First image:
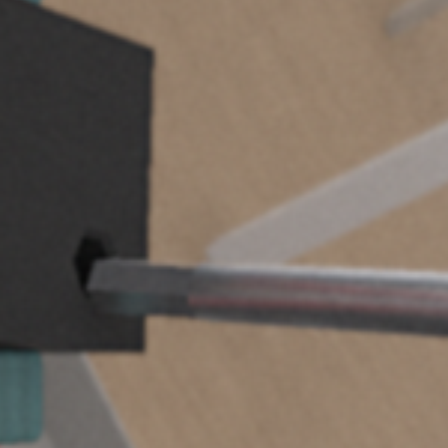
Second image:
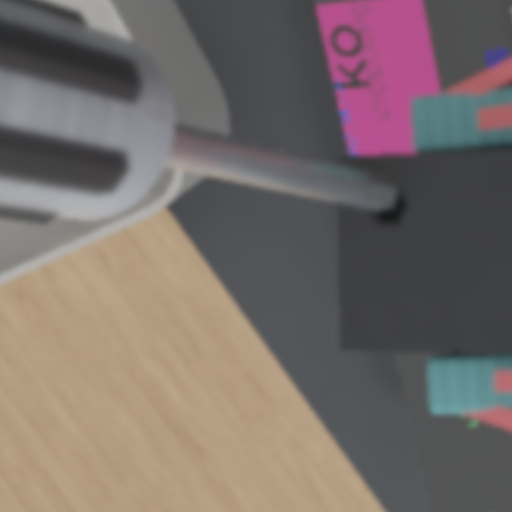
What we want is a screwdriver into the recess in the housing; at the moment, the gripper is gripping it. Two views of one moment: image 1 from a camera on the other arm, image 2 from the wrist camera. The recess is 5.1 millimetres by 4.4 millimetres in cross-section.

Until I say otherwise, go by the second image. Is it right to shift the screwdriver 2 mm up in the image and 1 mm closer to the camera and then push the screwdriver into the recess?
Not yet. That move goes the wrong way. Tilt the screwdriver's rear end 4° down in the image, pivoting on its tip. Twist it 13° clockwise, as seen from its rear end. Move the screwdriver 2 mm down in the image and 1 mm closer to the camera. Then push it straight in.
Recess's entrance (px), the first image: (96, 264)
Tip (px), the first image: (102, 285)
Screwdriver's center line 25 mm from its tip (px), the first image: (375, 301)
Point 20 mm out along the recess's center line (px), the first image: (316, 258)
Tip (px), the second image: (382, 193)
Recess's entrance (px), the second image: (387, 205)
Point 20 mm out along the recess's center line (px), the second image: (319, 203)
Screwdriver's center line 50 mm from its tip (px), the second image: (199, 151)
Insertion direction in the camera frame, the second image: [0.47, -0.03, 0.88]
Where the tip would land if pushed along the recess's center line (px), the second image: (383, 193)
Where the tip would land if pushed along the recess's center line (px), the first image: (99, 285)
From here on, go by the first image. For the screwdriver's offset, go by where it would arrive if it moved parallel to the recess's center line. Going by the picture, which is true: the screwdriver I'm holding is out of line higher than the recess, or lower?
lower
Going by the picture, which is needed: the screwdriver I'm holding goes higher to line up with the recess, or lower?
higher
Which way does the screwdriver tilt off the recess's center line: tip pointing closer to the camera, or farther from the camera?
Farther
